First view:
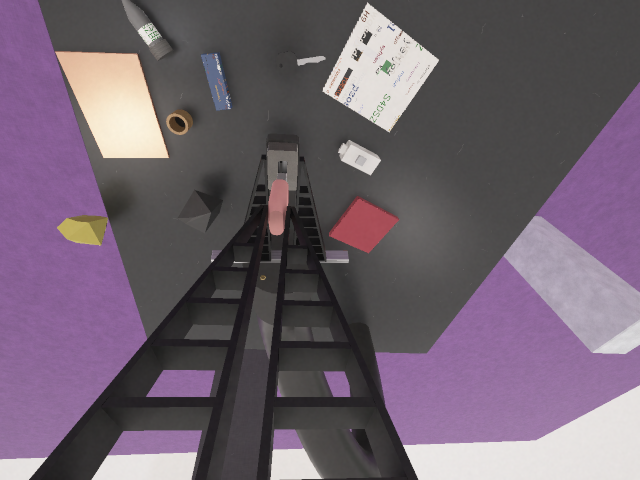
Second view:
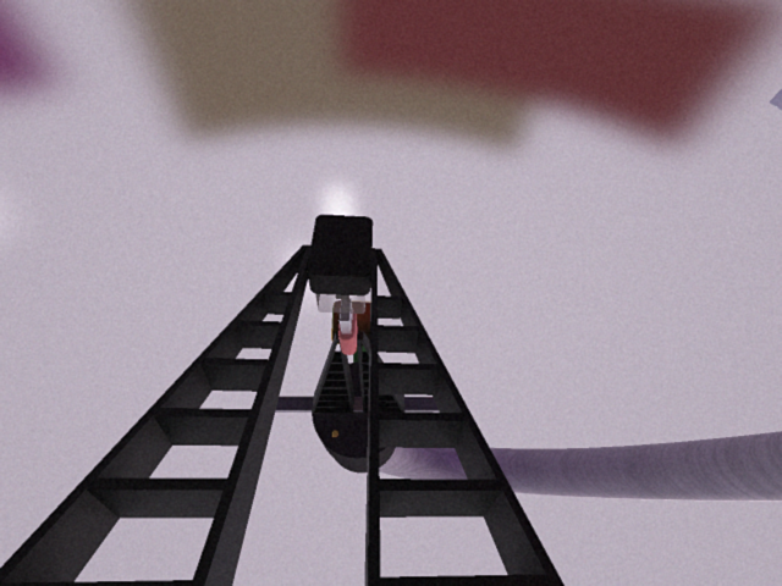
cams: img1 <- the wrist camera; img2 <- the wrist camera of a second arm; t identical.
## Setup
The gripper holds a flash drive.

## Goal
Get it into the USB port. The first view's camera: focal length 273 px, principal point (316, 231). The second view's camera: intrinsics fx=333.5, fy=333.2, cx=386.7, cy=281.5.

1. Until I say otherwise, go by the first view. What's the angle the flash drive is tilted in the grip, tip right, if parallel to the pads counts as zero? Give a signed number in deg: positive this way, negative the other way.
0
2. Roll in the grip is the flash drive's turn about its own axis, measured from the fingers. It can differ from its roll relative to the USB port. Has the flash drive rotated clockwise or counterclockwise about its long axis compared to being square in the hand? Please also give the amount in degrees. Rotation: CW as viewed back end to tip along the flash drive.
0 degrees
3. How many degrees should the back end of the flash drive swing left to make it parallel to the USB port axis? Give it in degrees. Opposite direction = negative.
-3
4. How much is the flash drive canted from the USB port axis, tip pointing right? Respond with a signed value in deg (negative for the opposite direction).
3
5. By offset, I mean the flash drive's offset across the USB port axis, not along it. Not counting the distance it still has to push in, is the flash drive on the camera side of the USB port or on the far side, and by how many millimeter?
On the camera side, 3.4 mm.
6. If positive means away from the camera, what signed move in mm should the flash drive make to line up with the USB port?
+3.4 mm
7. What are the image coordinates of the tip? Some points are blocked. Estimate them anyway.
(282, 183)
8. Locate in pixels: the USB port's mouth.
(282, 171)
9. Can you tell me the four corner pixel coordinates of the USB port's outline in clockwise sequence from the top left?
(278, 160), (287, 161), (286, 181), (278, 181)
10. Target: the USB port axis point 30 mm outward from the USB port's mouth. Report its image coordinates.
(281, 197)
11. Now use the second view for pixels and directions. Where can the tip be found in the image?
(345, 309)
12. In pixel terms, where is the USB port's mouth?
(343, 285)
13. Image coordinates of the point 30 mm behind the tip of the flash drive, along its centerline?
(349, 340)
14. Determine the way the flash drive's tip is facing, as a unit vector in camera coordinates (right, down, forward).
[0.03, -0.60, -0.80]
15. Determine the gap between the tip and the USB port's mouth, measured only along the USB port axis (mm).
22.1 mm
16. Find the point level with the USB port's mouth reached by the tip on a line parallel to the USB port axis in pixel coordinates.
(344, 278)
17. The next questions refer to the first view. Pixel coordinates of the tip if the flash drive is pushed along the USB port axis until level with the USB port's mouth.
(282, 165)
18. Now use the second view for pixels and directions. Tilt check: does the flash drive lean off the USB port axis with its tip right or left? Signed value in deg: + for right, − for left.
-3
